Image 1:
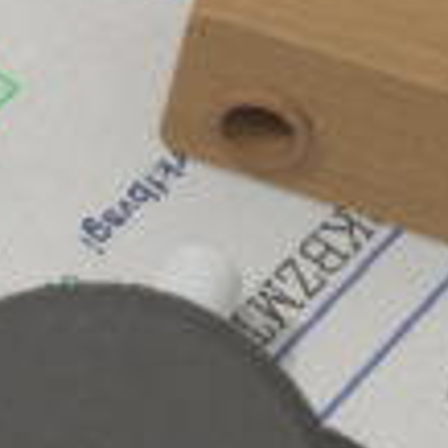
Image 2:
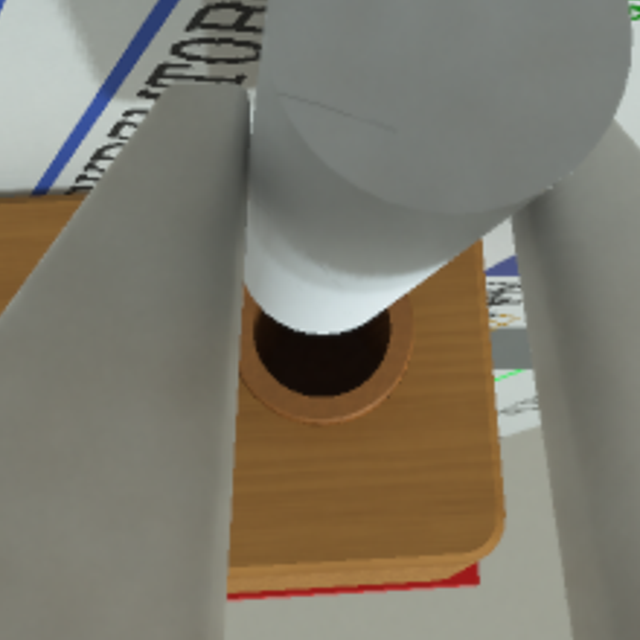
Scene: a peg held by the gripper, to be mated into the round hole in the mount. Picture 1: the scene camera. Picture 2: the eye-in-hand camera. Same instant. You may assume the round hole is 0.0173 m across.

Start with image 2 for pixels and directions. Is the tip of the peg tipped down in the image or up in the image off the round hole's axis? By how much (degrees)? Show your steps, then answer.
Tip at [322, 248]
50 mm back along its center line: [369, 168]
If it were straight, that would be at [322, 82]
The difference has a component of 83.4 px down in the image
At about 13.54 px/mm, that's 83.4 / 13.54 = 6.2 mm
Its rear end leans asin(6.2 / 50) = 7° that way, so its tip points up in the image
Final answer: up, 7 degrees
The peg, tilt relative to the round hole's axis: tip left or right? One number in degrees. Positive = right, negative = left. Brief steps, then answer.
Tip at [322, 248]
50 mm back along its center line: [369, 168]
If it were straight, that would be at [322, 82]
The difference has a component of 47.4 px right
At about 14.23 px/mm, that's 47.4 / 14.23 = 3.3 mm
Its rear end leans asin(3.3 / 50) = 4° that way, so its tip points left
Final answer: -4
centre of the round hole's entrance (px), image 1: [257, 132]
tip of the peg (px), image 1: [203, 276]
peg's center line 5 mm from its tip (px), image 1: [196, 291]
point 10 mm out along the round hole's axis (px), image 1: [245, 165]
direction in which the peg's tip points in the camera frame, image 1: [0.44, -0.61, 0.66]
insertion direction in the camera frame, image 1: [0.39, -0.71, 0.58]
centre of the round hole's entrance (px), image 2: [321, 328]
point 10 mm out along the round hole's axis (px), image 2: [321, 312]
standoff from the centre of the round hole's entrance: 42.3 mm
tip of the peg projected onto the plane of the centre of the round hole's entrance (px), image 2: [322, 328]
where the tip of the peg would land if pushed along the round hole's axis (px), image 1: [257, 132]
